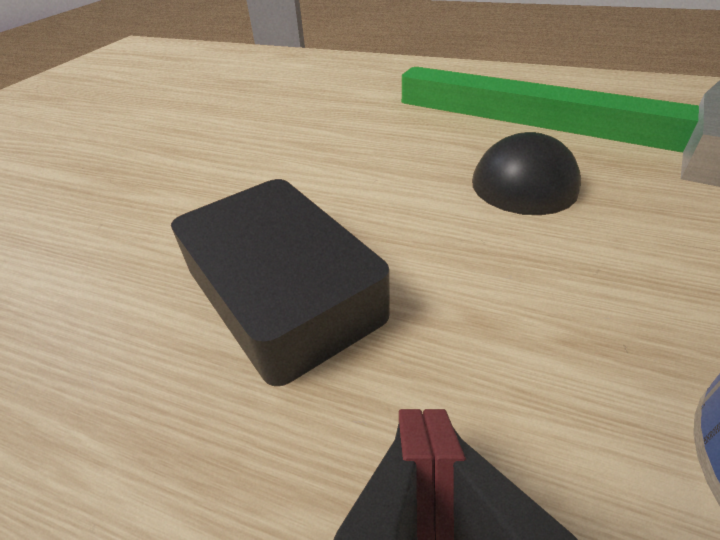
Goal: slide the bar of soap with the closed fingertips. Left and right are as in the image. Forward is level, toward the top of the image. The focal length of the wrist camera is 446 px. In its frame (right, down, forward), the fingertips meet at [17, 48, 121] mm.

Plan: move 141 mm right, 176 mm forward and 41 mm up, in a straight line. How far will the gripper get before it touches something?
All the way

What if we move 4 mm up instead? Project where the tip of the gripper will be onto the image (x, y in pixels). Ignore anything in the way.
[423, 441]
